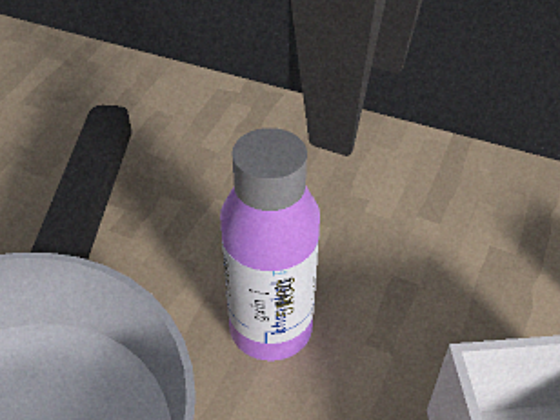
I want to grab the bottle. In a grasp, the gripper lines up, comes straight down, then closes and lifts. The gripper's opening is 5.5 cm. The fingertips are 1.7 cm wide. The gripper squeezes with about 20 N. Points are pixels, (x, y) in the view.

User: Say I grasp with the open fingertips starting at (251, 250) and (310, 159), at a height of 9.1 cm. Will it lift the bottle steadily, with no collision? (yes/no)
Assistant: yes
